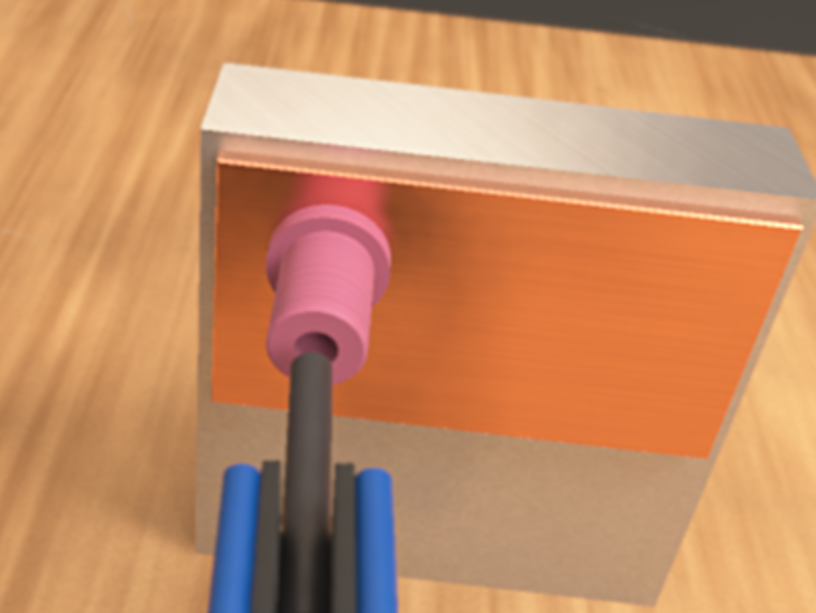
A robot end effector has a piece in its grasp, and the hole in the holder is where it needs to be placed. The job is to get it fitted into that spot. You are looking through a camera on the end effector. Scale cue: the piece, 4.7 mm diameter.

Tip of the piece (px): (311, 368)
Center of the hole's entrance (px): (316, 349)
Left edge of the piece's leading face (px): (290, 366)
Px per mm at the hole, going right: 8.5
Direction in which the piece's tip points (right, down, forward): [0.00, -0.62, 0.78]
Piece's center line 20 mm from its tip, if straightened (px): (292, 501)
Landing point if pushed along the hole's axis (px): (317, 326)
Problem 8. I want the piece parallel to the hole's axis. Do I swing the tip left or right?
Right
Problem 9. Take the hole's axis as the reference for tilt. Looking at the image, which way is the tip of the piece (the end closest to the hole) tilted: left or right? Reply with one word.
left
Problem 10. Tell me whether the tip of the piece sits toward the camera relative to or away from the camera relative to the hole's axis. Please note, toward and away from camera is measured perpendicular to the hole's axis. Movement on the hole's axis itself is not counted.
Toward
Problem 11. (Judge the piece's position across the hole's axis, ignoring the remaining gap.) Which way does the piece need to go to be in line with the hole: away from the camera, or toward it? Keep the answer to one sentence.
It needs to go away from the camera.
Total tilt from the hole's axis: 4 degrees
